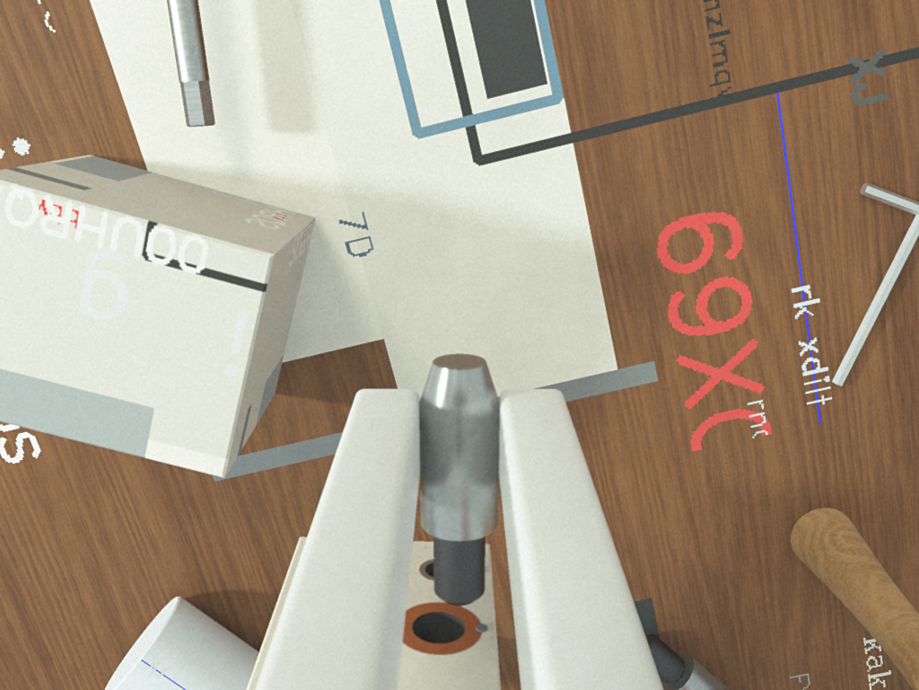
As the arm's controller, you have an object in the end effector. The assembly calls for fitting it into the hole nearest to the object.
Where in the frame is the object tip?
(459, 595)
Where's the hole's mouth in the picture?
(438, 627)
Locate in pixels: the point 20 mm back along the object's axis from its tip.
(459, 488)
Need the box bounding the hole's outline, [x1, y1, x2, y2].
[411, 611, 465, 644]
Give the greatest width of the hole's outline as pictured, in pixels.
53
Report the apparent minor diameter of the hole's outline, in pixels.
32
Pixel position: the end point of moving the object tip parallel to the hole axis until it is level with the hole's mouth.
(457, 627)
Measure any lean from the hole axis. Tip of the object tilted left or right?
Right
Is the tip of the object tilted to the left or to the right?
The tip is tilted to the right.
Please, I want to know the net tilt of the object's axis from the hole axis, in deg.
3
